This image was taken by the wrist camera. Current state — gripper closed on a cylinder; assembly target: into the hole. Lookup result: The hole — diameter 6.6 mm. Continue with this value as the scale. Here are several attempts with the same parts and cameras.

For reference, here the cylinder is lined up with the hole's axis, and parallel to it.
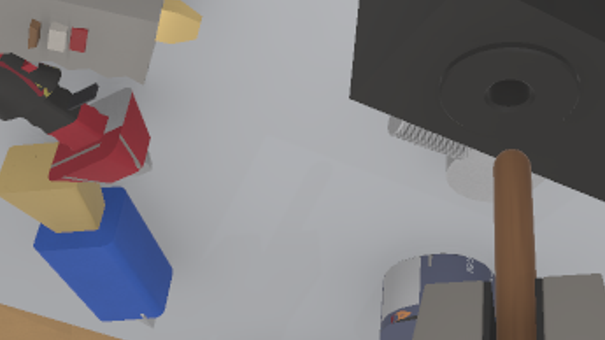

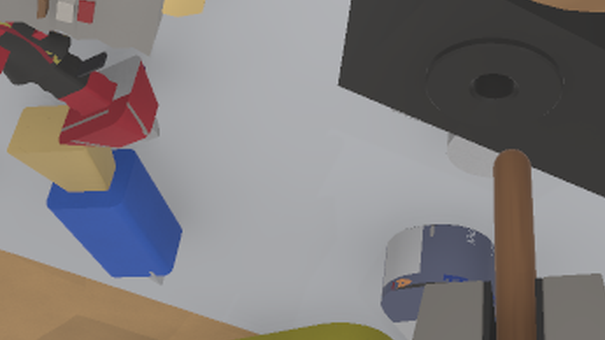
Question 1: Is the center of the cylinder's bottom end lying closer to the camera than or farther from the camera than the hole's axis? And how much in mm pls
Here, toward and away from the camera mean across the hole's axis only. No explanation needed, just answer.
closer, 2 mm
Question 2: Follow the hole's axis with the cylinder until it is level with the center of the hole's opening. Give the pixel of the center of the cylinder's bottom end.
[512, 80]

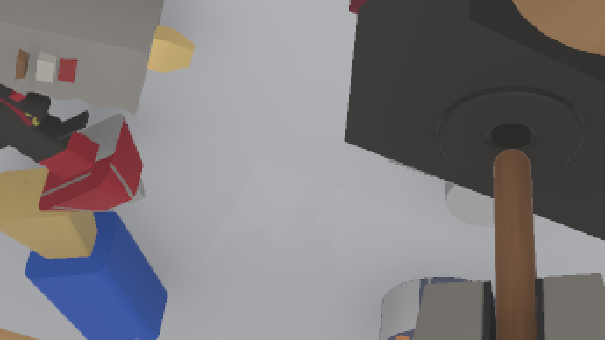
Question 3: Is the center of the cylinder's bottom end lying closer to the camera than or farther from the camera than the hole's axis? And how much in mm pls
0 mm
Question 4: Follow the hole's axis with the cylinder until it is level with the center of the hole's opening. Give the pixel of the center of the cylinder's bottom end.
[511, 139]

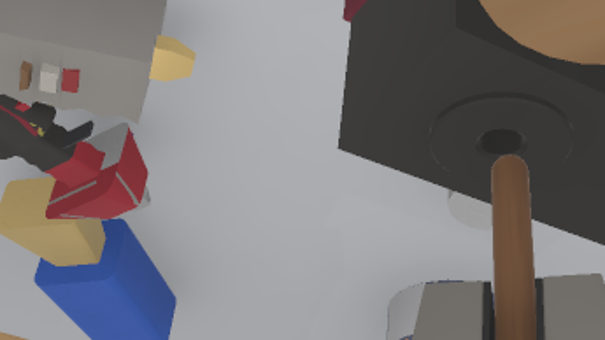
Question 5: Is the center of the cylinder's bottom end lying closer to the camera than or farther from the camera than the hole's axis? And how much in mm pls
closer, 1 mm
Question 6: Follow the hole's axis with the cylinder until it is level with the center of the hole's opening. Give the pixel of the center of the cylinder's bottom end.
[508, 142]

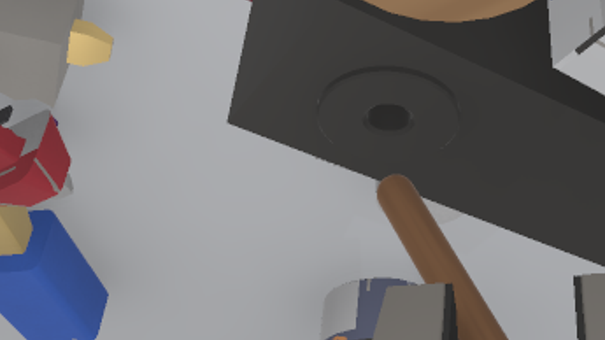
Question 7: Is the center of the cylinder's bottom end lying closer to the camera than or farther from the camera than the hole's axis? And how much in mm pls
farther, 1 mm
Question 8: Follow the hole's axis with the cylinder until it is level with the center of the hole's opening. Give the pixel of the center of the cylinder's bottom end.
[391, 126]

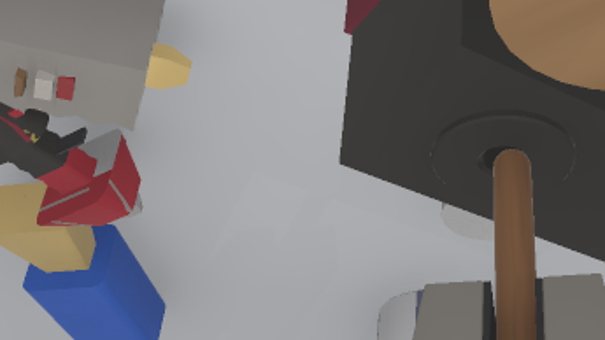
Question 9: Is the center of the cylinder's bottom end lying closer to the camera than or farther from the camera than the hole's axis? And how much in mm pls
closer, 4 mm
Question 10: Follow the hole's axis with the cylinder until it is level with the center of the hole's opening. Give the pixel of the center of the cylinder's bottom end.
[511, 147]

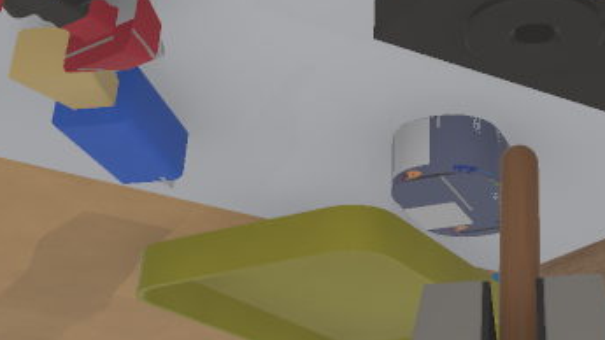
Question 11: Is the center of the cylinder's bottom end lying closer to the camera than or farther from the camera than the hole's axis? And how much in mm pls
farther, 1 mm
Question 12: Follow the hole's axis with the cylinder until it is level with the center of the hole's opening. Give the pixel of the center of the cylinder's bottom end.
[514, 42]

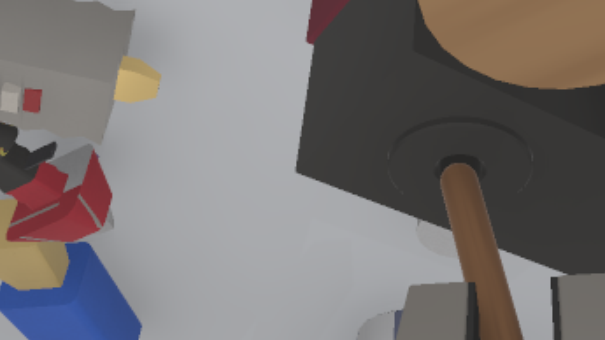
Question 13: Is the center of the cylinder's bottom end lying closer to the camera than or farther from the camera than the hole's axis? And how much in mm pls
closer, 1 mm
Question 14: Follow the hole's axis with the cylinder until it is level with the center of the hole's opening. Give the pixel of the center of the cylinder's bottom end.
[455, 166]
